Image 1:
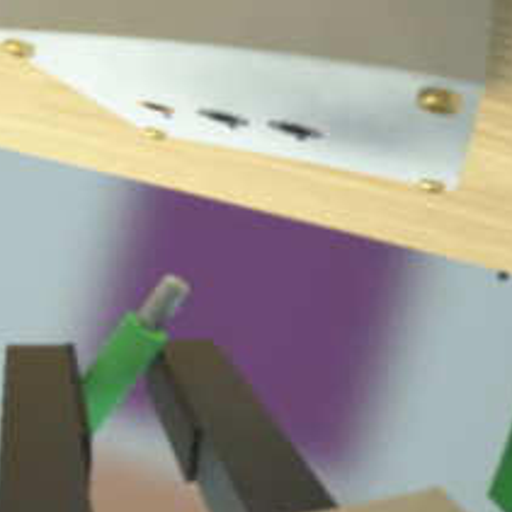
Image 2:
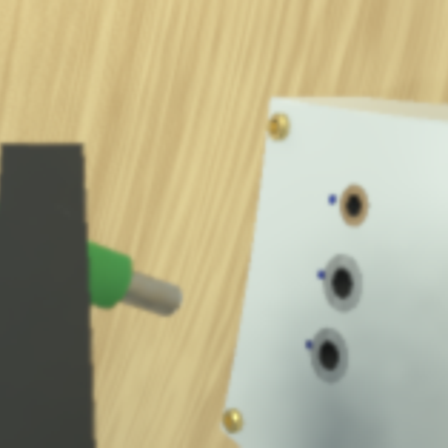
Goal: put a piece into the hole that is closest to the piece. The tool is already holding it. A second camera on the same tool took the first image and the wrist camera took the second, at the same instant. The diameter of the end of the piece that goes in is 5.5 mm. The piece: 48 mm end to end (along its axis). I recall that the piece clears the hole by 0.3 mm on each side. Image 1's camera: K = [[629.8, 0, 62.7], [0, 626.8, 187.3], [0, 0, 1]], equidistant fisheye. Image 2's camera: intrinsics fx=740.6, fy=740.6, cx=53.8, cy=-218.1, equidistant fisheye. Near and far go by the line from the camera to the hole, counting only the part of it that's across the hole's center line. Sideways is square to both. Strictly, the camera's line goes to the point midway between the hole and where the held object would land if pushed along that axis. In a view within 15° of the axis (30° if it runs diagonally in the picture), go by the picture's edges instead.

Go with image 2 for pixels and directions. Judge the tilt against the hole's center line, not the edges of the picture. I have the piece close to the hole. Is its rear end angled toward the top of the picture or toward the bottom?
Top
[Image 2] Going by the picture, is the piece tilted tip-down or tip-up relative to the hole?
tip-down
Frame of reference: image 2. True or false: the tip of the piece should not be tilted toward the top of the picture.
False
